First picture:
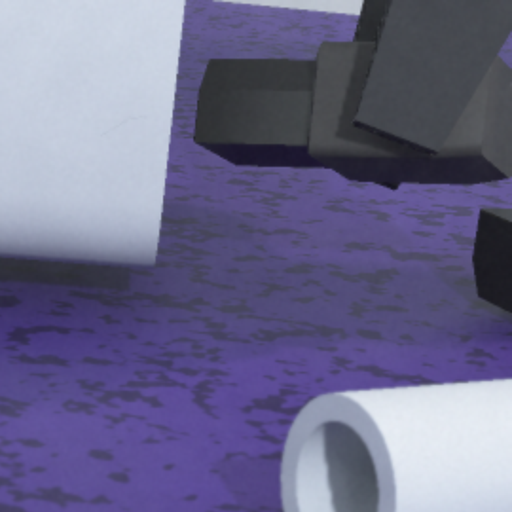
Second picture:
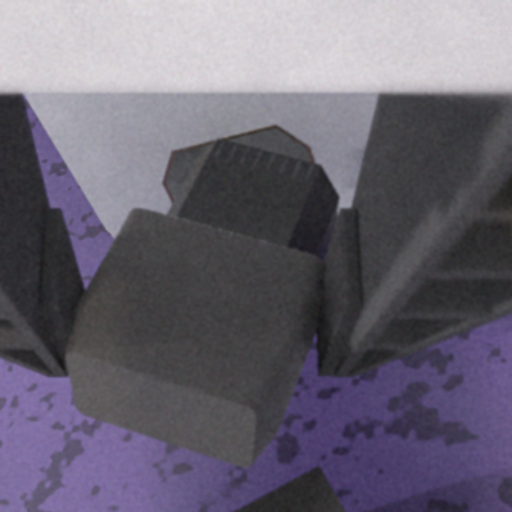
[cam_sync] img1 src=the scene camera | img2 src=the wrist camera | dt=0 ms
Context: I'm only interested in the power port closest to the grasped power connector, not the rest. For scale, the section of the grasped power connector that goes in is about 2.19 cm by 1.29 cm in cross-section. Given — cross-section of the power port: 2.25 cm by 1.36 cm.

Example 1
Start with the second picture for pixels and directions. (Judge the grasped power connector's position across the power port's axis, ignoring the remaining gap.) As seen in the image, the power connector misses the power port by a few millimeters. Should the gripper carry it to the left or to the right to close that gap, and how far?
To the left, 4.3 mm
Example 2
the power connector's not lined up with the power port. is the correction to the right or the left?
to the left
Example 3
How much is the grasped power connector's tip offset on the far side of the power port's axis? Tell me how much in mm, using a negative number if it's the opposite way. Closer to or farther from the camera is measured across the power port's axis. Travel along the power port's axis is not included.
-5.1
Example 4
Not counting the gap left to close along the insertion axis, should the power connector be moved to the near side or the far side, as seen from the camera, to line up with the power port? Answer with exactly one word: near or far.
far
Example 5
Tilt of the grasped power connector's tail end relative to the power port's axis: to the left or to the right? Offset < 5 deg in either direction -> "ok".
left
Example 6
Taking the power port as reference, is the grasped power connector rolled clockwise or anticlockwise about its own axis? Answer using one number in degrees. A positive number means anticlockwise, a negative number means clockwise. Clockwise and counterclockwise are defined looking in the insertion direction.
-19
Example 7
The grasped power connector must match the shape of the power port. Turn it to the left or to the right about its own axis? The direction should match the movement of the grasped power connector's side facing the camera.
left
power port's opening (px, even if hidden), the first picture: [163, 139]
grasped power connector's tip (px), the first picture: [218, 111]
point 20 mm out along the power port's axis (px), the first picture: [299, 149]
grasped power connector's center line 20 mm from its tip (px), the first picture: [350, 113]
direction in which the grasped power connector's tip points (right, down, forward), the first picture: [-0.88, -0.11, 0.46]
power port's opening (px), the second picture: [237, 172]
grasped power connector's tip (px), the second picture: [266, 183]
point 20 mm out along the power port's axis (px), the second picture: [240, 271]
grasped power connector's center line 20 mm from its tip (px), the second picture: [220, 283]
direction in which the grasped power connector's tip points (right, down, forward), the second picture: [0.35, -0.77, 0.54]
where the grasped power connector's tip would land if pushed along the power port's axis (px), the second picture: [264, 145]
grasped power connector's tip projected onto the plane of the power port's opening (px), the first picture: [166, 107]
